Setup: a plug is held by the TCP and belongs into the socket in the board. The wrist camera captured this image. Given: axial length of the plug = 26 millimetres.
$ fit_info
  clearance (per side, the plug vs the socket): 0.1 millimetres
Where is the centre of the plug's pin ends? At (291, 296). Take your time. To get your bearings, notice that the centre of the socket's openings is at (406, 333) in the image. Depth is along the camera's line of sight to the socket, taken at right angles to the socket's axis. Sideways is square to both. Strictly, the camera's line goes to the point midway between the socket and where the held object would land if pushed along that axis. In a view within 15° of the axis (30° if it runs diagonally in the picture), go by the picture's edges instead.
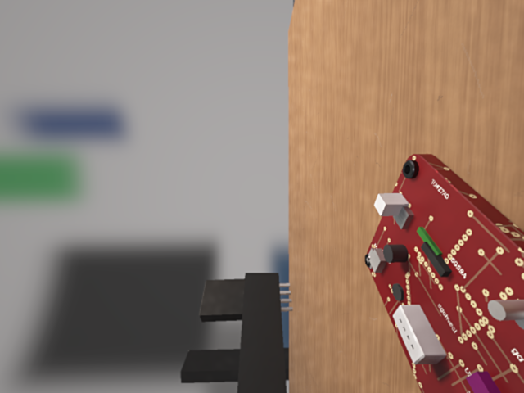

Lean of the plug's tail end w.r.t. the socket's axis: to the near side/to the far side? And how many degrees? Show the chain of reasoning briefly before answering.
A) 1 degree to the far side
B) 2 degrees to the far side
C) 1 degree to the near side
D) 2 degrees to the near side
Leading end at (291, 296)
20 mm back along its center line: (223, 299)
If it were straight, that would be at (222, 298)
The difference has a component of 0.4 px to the far side
At about 0.51 px/mm, that's 0.4 / 0.51 = 0.8 mm
Its tail end leans asin(0.8 / 20) = 2° that way, so its leading end points to the near side
Answer: B
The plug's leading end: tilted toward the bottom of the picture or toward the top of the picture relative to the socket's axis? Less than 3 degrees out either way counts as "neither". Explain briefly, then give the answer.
Leading end at (291, 296)
20 mm back along its center line: (223, 299)
If it were straight, that would be at (222, 298)
The difference has a component of 1.1 px toward the bottom of the picture
At about 3.69 px/mm, that's 1.1 / 3.69 = 0.3 mm
Its tail end leans asin(0.3 / 20) = 1° that way, so its leading end points toward the top of the picture
Answer: neither
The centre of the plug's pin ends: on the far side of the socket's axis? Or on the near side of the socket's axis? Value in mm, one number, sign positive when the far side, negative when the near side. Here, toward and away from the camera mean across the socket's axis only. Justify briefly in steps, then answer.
Leading end at (291, 296), socket at (406, 333)
Gap along the axis ≈ 36.7 mm
Pushed straight in, it lands at (414, 293)
Its miss has a component of 18.9 px to the near side
Scale that way ≈ 1.82 px/mm
Offset = 18.9 / 1.82 = 10.4 mm
Answer: -10.4
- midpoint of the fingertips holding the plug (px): (262, 291)
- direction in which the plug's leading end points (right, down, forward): [1.00, -0.05, -0.01]
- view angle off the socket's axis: 62 degrees
